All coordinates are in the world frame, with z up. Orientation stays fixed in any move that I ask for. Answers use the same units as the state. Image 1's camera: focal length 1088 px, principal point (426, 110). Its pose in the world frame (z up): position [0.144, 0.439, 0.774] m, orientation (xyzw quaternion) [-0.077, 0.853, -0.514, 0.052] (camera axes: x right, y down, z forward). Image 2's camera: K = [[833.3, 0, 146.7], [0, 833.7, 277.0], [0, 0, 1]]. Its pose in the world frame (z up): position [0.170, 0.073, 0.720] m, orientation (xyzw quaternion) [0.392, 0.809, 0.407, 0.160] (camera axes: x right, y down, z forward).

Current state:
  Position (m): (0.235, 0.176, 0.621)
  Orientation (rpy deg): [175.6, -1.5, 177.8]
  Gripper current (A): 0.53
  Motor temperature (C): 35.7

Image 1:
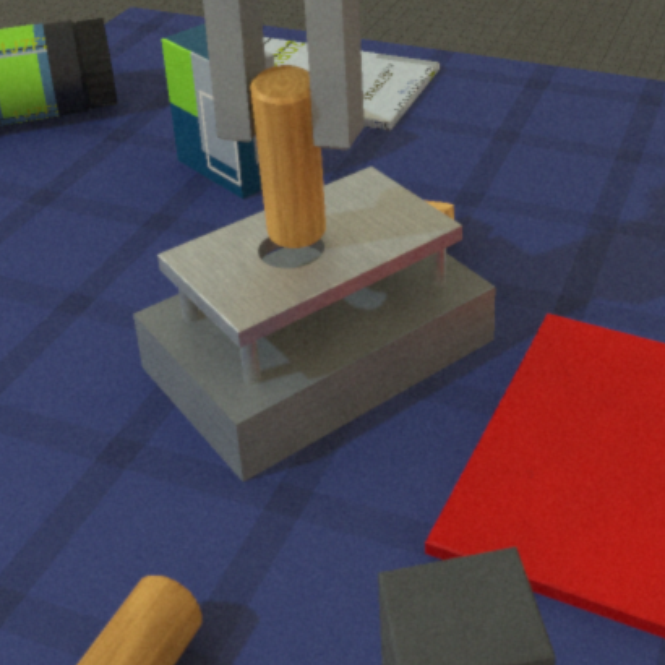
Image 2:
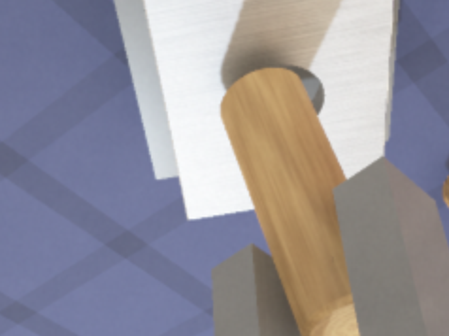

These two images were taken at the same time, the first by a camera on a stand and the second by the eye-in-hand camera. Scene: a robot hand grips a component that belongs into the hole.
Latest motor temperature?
35.7 C
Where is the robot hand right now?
(0.235, 0.176, 0.621)
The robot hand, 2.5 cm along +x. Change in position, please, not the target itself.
(0.025, 0.000, 0.000)
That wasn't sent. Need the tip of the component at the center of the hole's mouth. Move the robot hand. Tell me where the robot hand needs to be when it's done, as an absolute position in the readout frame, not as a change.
(0.235, 0.182, 0.618)
